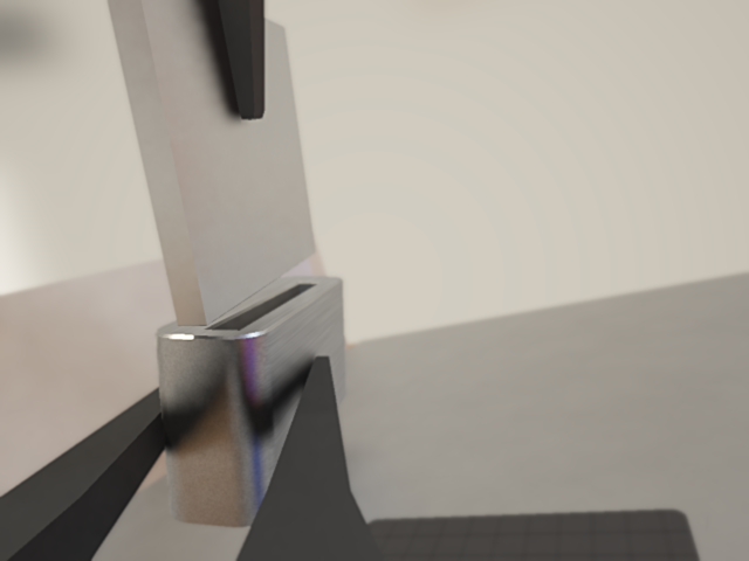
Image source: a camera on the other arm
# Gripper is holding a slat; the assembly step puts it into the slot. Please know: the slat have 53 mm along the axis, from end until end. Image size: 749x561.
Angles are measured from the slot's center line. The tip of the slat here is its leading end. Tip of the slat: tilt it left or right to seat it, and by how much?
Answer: Left by 6.1°

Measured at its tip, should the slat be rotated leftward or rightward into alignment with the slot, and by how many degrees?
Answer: Leftward, 6.1°

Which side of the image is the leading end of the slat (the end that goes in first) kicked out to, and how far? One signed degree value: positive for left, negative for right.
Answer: -6.1°

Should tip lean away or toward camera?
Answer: toward

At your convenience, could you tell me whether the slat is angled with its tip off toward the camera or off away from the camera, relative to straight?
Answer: Away

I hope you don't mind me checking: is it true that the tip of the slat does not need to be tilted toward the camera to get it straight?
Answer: No

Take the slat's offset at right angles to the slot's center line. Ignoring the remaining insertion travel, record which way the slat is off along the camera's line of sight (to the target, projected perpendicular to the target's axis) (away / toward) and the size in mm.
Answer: Toward, 6.3 mm

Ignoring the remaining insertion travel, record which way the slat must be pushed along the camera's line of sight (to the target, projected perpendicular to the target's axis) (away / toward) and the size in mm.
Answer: Away, 6.3 mm

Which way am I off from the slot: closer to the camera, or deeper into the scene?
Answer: Closer to the camera.

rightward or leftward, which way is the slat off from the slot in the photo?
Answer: leftward
